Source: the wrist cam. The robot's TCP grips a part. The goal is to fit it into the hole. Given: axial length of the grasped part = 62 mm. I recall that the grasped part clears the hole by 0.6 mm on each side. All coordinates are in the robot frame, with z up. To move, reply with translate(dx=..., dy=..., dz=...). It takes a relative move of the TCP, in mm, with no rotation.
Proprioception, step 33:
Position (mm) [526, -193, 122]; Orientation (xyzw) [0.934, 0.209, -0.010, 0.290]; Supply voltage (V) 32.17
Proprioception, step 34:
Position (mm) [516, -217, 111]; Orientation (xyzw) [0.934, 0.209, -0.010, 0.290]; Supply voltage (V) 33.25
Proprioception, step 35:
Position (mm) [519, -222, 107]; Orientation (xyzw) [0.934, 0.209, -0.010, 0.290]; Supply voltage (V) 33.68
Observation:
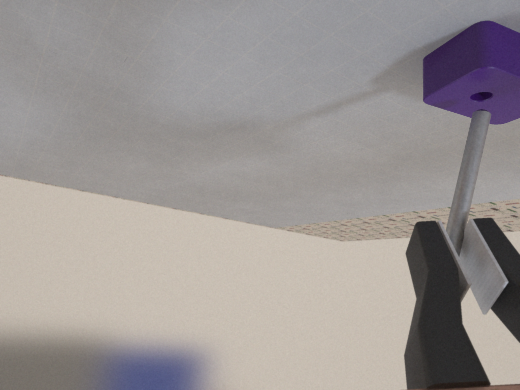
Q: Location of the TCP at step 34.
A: [516, -217, 111]
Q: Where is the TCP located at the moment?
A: [519, -222, 107]
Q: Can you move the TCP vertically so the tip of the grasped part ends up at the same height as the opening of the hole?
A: translate(dx=0, dy=0, dz=-7)
